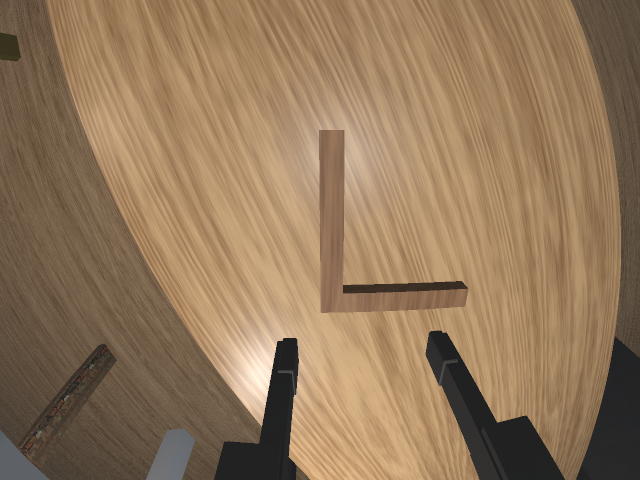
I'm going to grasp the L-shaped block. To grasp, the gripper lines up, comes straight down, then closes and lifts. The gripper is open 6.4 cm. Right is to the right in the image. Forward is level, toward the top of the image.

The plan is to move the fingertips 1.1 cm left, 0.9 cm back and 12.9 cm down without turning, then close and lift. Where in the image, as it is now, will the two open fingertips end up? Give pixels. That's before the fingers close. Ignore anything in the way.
[294, 264] and [369, 262]

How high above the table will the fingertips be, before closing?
2.1 cm

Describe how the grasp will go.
The fingers miss it, and close on air.
